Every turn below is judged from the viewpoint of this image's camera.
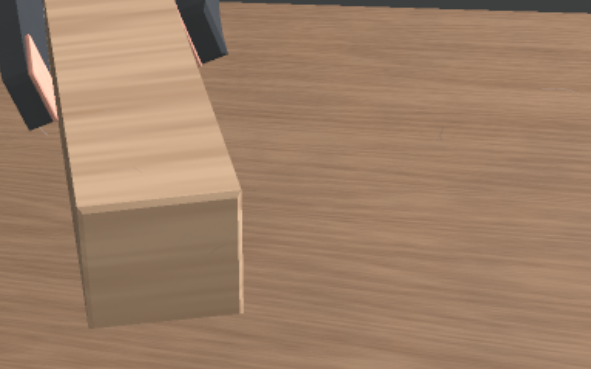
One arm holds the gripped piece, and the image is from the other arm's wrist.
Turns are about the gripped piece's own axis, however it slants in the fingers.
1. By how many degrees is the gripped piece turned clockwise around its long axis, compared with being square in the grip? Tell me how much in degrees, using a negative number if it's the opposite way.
18

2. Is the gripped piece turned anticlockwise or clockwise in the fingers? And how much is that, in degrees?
Clockwise, 18°
